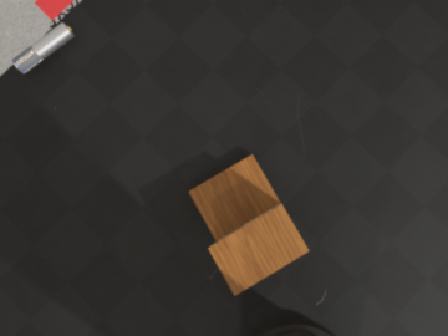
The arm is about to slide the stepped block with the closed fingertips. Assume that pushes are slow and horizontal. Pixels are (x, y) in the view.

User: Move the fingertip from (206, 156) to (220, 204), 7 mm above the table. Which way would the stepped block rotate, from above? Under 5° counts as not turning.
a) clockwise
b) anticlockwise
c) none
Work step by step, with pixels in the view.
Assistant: In the view, it goes mostly down.
The center of mass is at (254, 235).
The push's line passes left of the center of mass.
Pushing down, left of the center of mass, turns it counterclockwise.
Answer: b
